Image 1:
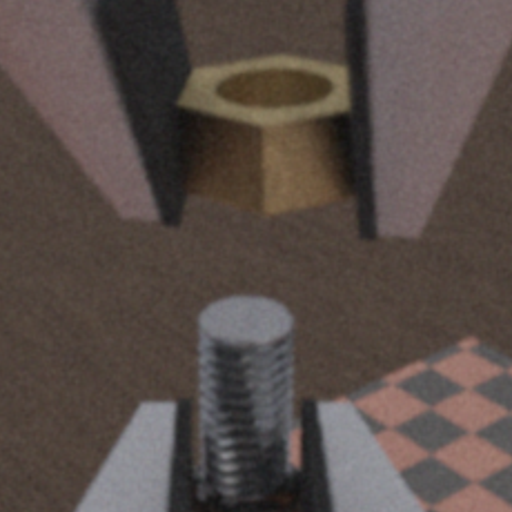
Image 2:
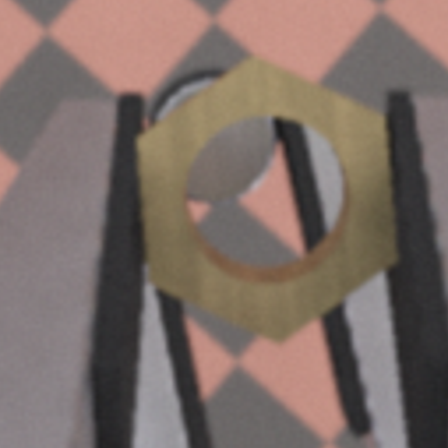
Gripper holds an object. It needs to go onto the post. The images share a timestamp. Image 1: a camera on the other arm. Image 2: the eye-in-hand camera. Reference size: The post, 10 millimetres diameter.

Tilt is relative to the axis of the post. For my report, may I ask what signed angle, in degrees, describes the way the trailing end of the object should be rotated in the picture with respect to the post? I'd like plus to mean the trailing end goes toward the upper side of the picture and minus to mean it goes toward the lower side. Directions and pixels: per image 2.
+1.6°
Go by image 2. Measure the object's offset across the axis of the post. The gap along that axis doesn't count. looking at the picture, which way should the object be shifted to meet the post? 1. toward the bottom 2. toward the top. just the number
2
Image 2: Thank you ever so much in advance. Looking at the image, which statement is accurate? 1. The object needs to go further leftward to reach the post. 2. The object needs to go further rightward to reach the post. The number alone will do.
1
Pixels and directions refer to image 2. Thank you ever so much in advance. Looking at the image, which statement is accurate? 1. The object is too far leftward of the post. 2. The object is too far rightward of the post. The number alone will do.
2
